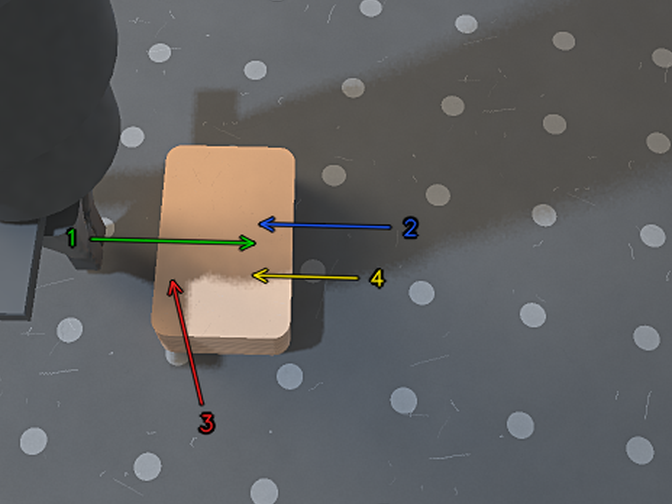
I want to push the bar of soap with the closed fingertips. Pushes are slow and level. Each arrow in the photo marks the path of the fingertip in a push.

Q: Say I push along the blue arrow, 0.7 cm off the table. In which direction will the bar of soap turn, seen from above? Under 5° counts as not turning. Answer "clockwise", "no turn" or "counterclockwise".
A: counterclockwise
